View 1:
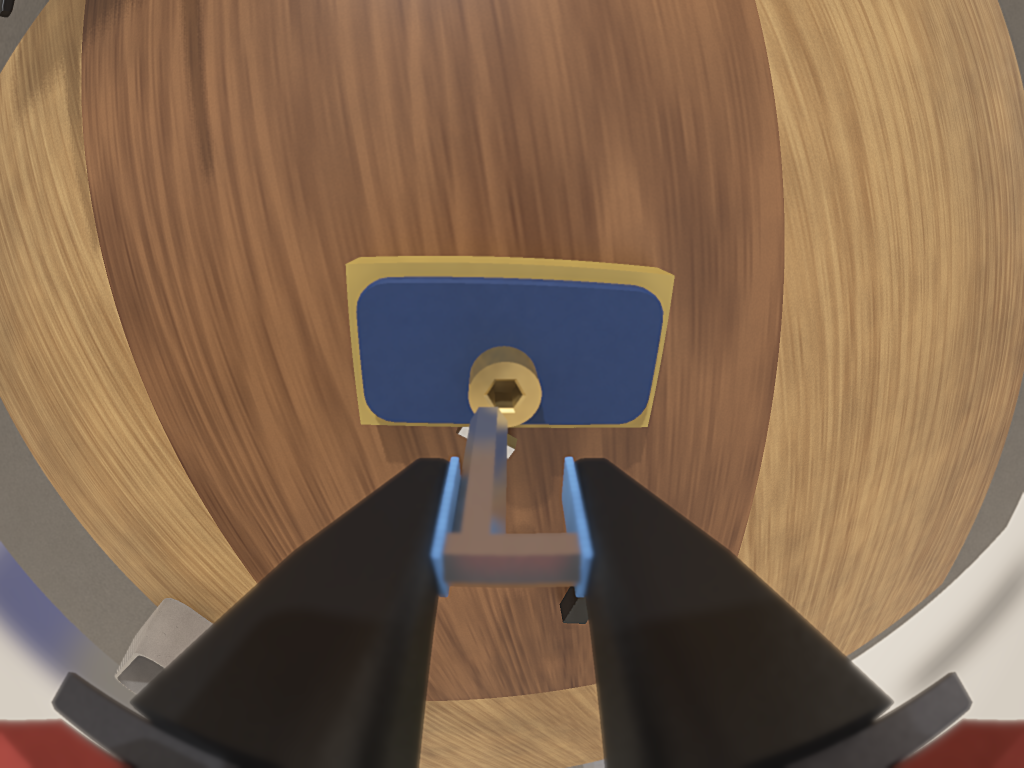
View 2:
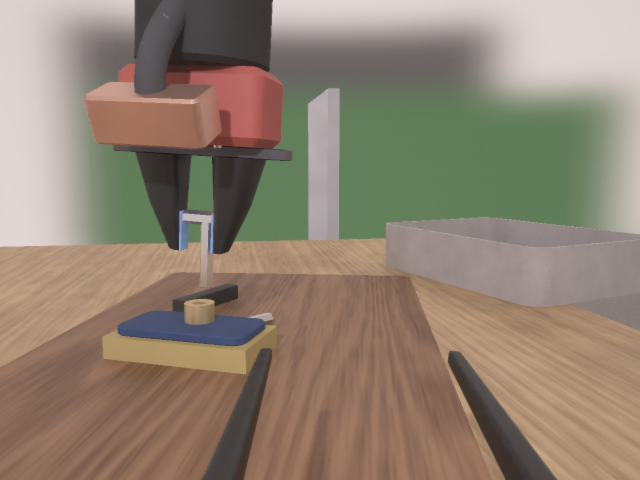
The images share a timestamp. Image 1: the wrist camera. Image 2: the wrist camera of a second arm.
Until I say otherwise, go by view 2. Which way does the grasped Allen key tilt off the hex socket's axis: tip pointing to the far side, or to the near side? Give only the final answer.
far side
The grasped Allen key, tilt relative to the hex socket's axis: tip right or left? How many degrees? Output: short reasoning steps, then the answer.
Tip at (205, 286)
30 mm back along its center line: (207, 235)
If it were straight, that would be at (204, 234)
The difference has a component of 2.8 px right
At about 1.81 px/mm, that's 2.8 / 1.81 = 1.5 mm
Its rear end leans asin(1.5 / 30) = 3° that way, so its tip points left
Answer: 3 degrees left
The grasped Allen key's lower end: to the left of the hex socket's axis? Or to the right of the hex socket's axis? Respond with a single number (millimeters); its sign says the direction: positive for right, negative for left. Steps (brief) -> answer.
Tip at (205, 286), hex socket at (199, 302)
Gap along the axis ≈ 9.1 mm
Pushed straight in, it lands at (206, 302)
Its miss has a component of 7.1 px right
Scale that way ≈ 1.78 px/mm
Offset = 7.1 / 1.78 = 4.0 mm
Answer: 4.0
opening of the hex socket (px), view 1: (505, 395)
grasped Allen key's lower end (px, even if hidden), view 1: (488, 419)
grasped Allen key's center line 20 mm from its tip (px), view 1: (483, 476)
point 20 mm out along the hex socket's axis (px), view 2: (198, 268)
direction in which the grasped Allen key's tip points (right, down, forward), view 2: [-0.06, 0.99, 0.15]
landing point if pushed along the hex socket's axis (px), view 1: (488, 400)
